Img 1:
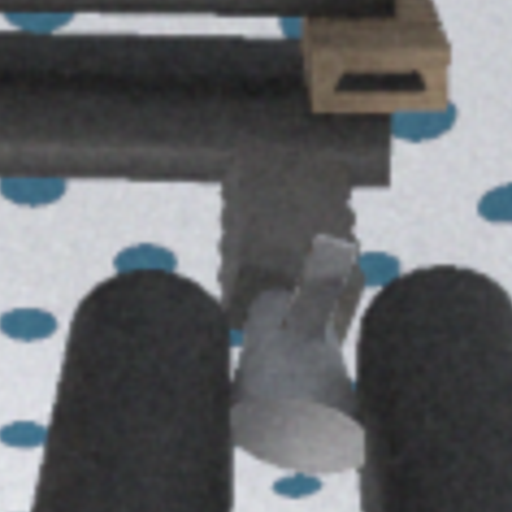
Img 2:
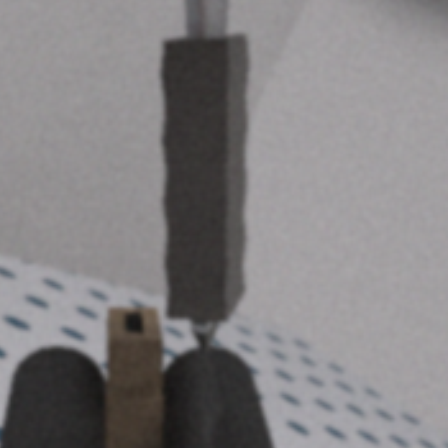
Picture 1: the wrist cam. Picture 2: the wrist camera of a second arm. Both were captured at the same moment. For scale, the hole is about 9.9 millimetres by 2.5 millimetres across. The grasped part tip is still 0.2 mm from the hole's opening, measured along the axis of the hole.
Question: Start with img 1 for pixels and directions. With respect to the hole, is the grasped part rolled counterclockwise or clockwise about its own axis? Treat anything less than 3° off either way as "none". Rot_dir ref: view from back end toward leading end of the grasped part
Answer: clockwise

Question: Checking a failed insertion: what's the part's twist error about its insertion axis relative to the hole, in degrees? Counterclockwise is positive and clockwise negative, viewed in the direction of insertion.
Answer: -18°

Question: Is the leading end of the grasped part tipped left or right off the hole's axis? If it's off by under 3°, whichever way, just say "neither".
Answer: neither

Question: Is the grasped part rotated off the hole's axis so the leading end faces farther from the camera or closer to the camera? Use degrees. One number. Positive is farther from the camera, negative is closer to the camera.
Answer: 3

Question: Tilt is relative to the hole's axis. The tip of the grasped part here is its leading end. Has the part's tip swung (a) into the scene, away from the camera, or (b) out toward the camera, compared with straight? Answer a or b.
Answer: a

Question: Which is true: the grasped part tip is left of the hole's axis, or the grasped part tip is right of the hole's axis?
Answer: left

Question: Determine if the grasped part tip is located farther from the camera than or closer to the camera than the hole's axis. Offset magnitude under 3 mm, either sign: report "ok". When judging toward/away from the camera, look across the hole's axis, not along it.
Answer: farther

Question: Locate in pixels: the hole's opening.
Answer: (380, 82)

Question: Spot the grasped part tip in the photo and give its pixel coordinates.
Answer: (282, 159)

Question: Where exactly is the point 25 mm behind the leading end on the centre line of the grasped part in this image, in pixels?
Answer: (288, 262)

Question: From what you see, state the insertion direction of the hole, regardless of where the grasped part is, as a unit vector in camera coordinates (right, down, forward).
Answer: [0.00, -0.51, 0.86]

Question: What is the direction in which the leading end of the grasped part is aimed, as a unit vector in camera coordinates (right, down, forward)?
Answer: [0.02, -0.47, 0.88]

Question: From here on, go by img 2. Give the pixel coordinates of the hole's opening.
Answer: (133, 322)

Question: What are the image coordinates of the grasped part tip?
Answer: (206, 346)

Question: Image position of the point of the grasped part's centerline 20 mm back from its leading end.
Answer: (206, 178)

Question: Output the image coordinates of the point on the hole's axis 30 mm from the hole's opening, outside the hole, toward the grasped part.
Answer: (136, 80)

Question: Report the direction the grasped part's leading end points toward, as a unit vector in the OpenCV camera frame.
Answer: [0.04, 0.92, 0.39]

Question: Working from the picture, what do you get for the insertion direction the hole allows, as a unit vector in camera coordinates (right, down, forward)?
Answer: [0.00, 0.93, 0.37]

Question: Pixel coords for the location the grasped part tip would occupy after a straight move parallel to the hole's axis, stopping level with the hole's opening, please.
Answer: (206, 348)

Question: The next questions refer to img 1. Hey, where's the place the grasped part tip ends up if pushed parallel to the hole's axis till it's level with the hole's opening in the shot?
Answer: (282, 158)

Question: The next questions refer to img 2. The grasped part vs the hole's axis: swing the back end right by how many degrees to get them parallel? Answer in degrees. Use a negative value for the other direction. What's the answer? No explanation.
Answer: 2

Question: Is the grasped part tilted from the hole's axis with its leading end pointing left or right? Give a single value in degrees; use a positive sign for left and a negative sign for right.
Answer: -2

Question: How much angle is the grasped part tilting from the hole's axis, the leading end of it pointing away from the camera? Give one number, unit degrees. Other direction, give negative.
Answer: 1
